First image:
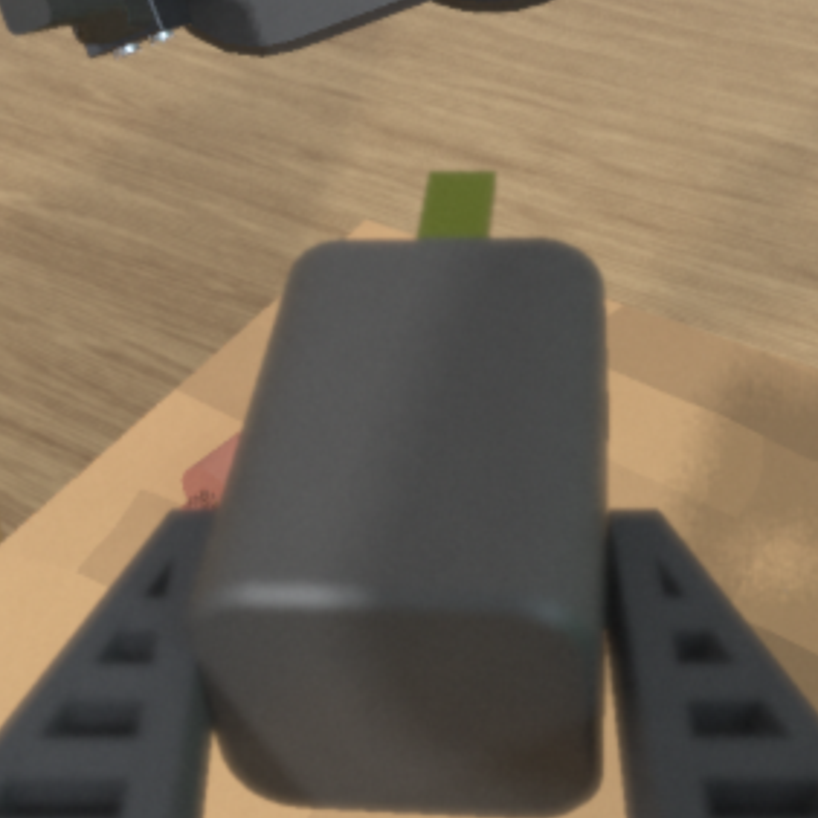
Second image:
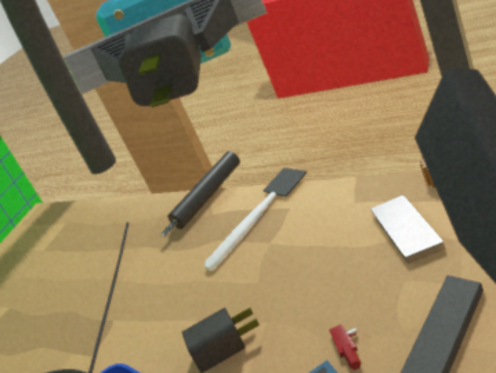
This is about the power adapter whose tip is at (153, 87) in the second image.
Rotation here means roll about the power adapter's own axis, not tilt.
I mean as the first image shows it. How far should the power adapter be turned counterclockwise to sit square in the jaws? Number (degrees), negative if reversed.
-6
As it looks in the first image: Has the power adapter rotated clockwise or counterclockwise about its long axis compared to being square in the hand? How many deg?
counterclockwise, 6°
